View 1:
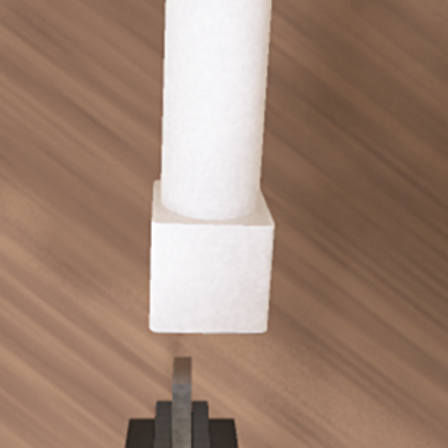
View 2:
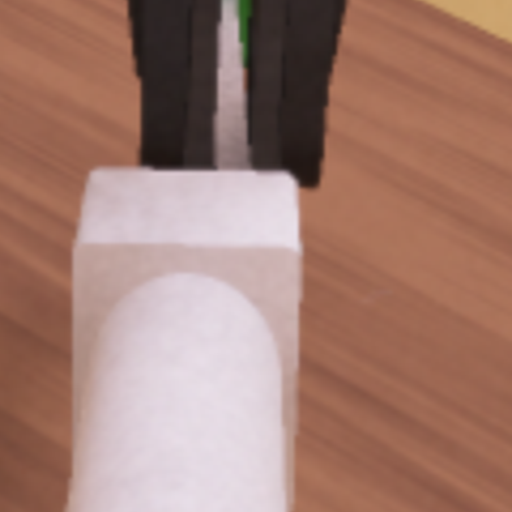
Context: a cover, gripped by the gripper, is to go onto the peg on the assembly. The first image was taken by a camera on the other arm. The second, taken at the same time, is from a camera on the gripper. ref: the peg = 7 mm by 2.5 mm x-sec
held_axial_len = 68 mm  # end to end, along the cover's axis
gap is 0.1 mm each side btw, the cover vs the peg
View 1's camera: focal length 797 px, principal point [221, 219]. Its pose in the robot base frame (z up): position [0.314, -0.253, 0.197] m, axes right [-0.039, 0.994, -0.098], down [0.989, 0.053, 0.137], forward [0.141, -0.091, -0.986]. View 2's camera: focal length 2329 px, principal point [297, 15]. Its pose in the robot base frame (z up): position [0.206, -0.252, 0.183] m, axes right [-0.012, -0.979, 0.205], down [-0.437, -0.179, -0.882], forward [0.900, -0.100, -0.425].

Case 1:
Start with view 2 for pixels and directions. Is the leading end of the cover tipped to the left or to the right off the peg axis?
Right

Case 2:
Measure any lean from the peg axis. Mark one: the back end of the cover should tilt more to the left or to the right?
right

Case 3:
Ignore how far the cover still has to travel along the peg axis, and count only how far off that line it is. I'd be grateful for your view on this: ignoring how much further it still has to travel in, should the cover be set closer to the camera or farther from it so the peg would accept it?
closer

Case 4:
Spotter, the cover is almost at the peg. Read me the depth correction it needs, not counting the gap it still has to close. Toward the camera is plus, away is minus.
+2 mm

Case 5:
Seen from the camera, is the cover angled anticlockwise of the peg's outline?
Yes

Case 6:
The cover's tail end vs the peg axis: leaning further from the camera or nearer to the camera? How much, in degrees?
Further, 0.3 deg

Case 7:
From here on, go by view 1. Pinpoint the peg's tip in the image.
[182, 369]

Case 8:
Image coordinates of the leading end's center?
[205, 302]

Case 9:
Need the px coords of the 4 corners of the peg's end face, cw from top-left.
[173, 356], [192, 356], [191, 383], [171, 383]

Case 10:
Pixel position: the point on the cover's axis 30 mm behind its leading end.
[215, 67]

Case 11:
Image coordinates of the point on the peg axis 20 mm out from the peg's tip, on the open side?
[183, 223]

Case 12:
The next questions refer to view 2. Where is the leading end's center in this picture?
[189, 297]

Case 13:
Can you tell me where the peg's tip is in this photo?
[231, 221]

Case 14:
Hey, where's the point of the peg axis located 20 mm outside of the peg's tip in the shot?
[237, 334]

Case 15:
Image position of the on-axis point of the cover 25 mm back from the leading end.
[179, 468]

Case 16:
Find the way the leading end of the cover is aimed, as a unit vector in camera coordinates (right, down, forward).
[-0.02, -0.28, 0.96]

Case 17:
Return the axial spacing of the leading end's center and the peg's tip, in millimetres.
8 mm

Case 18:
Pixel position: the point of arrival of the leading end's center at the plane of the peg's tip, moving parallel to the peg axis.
[189, 251]

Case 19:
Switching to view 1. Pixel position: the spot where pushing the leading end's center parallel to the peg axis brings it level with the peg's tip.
[204, 360]

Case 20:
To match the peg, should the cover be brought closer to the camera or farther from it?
Closer

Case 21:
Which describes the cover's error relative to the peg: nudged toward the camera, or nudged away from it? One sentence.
It's nudged away from the camera.
